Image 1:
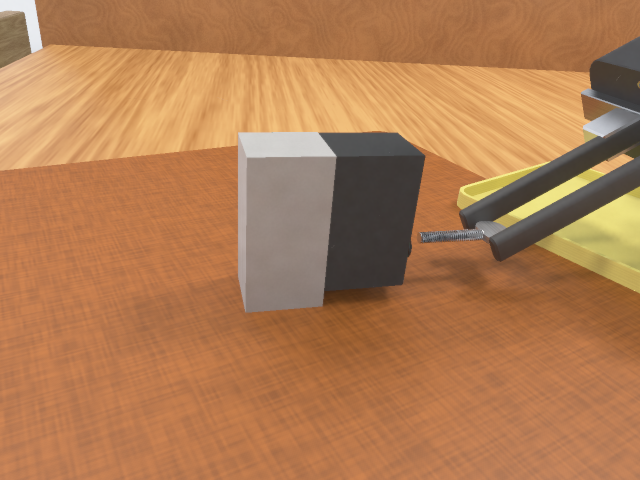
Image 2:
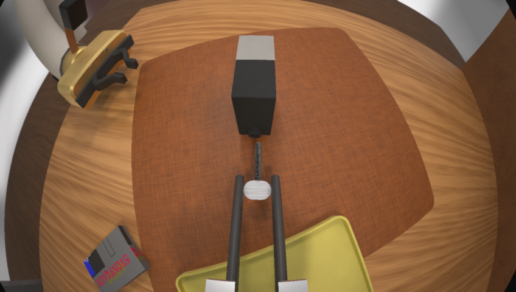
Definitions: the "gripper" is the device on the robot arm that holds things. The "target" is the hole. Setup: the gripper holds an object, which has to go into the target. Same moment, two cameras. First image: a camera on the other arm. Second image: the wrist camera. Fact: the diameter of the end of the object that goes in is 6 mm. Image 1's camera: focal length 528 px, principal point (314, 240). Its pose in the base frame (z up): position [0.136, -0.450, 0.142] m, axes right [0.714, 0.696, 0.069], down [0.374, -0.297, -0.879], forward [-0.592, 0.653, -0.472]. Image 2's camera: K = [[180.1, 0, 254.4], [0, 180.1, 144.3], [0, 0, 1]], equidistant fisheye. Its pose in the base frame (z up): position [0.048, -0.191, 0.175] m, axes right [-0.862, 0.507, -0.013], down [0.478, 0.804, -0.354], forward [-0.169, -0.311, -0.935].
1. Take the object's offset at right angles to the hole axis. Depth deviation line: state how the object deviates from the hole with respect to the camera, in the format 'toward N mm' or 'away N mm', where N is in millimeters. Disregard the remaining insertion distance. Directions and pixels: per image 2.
toward 2 mm

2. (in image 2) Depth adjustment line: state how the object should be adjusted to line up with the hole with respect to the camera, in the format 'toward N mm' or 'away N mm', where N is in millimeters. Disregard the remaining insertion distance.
away 2 mm

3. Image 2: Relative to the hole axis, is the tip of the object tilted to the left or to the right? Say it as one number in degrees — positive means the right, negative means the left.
0

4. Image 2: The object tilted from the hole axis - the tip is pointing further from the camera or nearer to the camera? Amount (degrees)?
0°

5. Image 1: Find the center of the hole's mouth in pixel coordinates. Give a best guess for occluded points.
(406, 245)

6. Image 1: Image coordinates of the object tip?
(418, 237)

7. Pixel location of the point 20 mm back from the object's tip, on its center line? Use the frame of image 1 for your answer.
(455, 235)

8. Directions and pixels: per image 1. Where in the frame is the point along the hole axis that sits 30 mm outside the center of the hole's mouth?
(462, 242)

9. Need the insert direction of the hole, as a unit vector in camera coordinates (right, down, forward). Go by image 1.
[-0.97, 0.05, -0.24]

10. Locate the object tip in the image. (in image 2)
(258, 143)

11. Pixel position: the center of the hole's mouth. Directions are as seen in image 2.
(254, 135)

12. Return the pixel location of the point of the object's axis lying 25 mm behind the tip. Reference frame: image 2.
(258, 170)

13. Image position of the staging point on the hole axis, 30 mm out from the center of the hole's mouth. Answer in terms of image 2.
(253, 167)

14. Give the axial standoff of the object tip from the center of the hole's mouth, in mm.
8

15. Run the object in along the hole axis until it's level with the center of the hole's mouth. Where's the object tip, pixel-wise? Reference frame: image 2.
(258, 135)

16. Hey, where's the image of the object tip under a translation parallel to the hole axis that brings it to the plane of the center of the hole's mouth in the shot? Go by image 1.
(404, 238)
